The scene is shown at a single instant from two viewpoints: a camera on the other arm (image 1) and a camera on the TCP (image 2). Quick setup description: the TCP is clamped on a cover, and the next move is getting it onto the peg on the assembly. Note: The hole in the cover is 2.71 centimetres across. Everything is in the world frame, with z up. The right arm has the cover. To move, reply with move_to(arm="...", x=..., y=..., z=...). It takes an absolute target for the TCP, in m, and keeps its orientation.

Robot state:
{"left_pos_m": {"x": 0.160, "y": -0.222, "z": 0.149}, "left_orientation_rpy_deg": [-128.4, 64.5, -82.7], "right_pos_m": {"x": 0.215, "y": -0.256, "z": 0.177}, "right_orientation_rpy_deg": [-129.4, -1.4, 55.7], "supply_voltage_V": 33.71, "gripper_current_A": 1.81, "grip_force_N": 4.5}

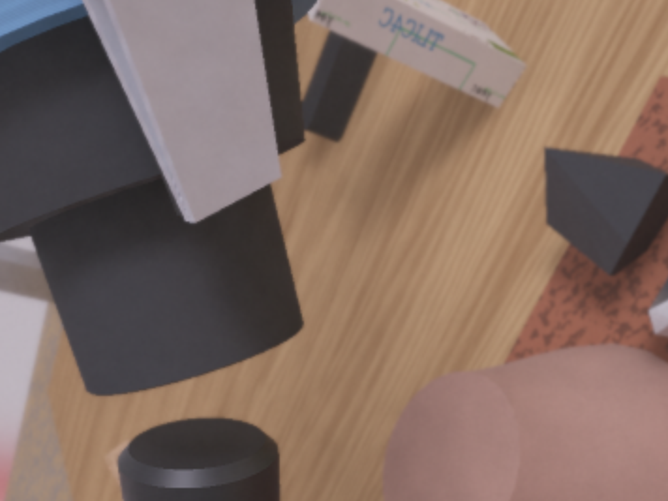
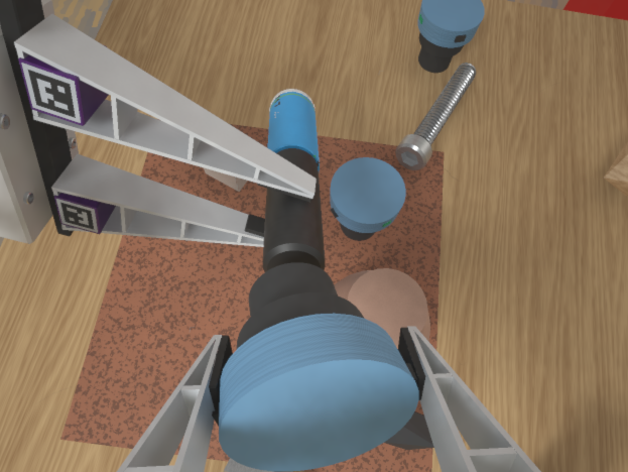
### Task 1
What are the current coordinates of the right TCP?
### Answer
{"x": 0.215, "y": -0.256, "z": 0.177}
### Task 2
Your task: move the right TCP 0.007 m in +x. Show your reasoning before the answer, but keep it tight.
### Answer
Now at {"x": 0.215, "y": -0.256, "z": 0.177}
Move by {"x": 0.007, "y": 0.000, "z": 0.000}
x: 0.215 + 0.007 = 0.222
y: -0.256 + 0.000 = -0.256
z: 0.177 + 0.000 = 0.177
Final answer: move_to(arm="right", x=0.222, y=-0.256, z=0.177)
